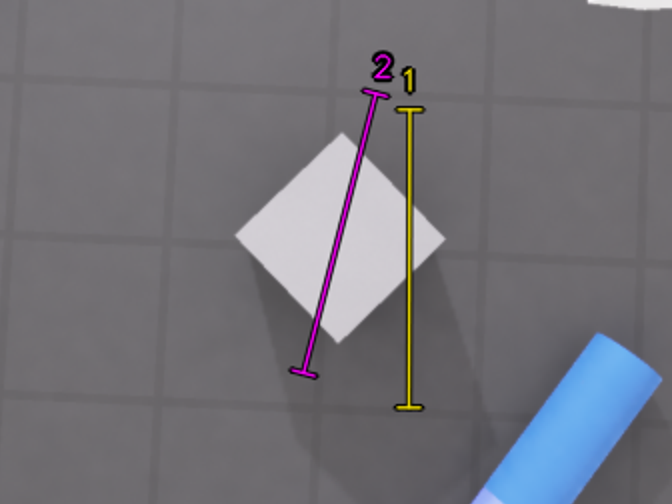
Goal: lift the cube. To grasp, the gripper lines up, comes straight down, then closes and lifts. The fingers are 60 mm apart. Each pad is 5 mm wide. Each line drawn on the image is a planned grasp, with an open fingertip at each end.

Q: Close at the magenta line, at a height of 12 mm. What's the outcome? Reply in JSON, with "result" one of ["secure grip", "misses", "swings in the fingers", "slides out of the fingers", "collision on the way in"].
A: {"result": "secure grip"}
